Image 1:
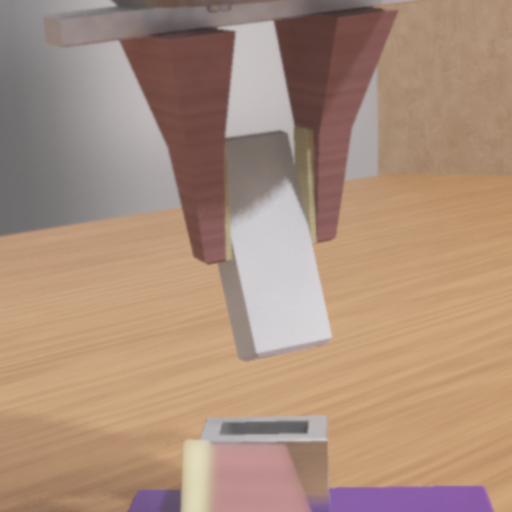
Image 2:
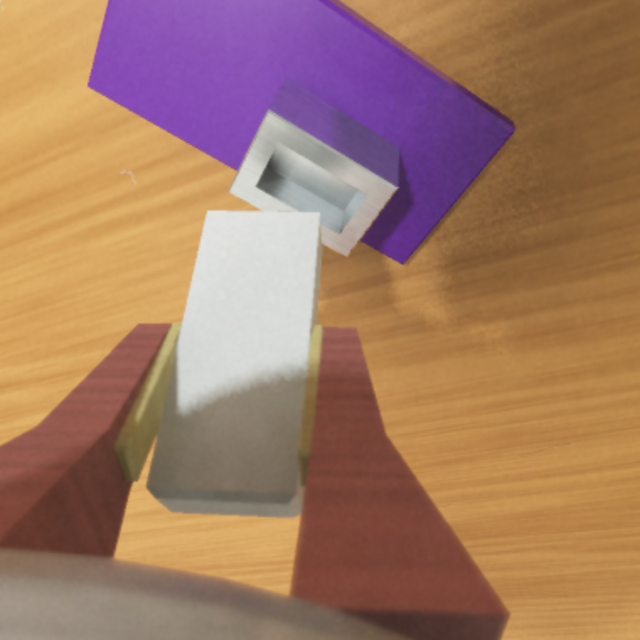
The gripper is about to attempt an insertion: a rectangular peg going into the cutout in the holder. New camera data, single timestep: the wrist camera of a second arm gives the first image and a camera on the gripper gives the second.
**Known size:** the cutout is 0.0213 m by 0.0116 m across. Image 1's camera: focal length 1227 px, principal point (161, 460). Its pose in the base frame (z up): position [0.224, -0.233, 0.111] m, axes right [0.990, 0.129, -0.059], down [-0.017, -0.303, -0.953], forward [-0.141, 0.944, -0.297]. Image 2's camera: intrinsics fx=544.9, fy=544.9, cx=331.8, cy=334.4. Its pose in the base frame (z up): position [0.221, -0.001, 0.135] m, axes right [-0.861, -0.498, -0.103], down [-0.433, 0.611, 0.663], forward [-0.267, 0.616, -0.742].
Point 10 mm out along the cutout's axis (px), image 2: (304, 214)
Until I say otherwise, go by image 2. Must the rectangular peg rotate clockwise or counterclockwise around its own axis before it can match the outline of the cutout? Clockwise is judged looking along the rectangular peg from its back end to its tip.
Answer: Clockwise
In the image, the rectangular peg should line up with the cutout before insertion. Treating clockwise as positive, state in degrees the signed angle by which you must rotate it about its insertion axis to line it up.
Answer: +30.3°
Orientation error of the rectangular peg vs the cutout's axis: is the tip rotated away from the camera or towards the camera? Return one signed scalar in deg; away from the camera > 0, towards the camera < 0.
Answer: -15.8
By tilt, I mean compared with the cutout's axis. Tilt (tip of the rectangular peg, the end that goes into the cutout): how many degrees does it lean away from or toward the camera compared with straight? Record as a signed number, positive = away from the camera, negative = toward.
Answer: -15.8°
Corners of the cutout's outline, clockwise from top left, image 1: (222, 422), (308, 420), (308, 433), (218, 435)
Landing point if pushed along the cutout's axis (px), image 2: (284, 182)
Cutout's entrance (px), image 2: (310, 190)
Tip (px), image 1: (285, 352)
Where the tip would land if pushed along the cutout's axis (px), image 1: (288, 425)
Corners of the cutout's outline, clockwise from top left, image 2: (278, 142), (367, 194), (339, 234), (254, 186)
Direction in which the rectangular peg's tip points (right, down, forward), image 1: [0.22, 0.98, 0.03]
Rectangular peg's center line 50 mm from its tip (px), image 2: (229, 495)
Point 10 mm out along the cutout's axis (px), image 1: (262, 387)
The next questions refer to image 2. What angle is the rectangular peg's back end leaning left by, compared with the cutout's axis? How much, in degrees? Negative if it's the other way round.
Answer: -8.3
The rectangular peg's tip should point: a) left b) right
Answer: b
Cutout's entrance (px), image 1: (264, 427)
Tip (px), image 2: (267, 226)
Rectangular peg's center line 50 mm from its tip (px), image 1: (241, 147)
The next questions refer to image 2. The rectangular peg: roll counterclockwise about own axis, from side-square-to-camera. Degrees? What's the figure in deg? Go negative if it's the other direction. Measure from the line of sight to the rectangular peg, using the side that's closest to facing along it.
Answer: 12.9
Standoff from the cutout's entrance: 18.1 mm
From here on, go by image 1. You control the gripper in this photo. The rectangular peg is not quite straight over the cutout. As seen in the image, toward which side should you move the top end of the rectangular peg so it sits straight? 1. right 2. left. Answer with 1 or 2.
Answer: 1
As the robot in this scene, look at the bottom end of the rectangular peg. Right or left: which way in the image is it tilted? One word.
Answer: right
